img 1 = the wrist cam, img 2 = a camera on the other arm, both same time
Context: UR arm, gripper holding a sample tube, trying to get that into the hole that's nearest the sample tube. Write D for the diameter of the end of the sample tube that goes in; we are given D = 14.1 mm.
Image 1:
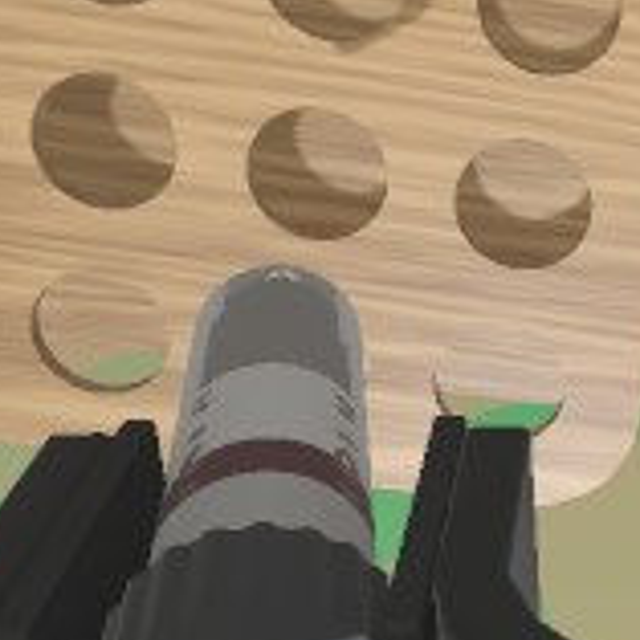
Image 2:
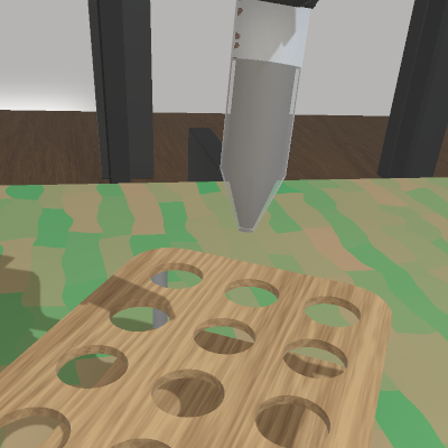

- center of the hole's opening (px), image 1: (317,174)
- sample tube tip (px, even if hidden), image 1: (282,287)
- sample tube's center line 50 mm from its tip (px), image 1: (265,564)
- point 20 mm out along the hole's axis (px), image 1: (275,232)
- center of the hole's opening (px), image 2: (224,335)
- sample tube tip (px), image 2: (245,230)
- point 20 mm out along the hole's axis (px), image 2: (229,263)
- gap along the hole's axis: 27.7 mm
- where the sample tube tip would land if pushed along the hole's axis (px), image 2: (237,332)
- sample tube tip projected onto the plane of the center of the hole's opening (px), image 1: (338,199)
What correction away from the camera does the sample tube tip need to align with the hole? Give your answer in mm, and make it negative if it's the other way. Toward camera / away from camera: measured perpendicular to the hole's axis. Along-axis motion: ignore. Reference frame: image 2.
-1.7
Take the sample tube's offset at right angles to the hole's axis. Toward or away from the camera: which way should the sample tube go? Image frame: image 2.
Toward the camera
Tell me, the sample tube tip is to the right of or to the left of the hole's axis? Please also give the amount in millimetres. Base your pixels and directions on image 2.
right, 3.2 mm
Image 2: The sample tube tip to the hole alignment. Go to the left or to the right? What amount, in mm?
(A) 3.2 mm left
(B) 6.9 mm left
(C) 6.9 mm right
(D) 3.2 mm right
A
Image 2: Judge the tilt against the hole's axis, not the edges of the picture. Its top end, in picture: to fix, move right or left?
left
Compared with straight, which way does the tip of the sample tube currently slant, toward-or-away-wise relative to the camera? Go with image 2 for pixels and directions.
Toward the camera
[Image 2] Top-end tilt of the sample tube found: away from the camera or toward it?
The top end is tilted 11° away from the camera.
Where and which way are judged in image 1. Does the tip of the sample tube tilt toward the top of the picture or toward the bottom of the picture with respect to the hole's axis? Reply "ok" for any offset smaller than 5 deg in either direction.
ok
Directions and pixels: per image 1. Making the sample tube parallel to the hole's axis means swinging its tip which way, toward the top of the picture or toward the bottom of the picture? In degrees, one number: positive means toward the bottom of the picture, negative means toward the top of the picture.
1
